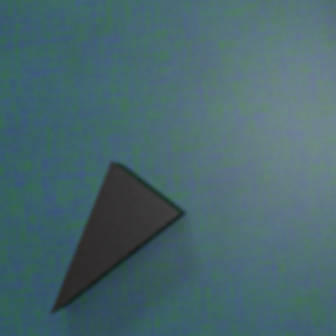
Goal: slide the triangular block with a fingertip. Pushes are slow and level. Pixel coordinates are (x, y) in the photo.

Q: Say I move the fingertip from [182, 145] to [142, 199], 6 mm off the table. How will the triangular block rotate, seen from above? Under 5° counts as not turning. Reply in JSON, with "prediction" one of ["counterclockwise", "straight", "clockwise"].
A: {"prediction": "straight"}
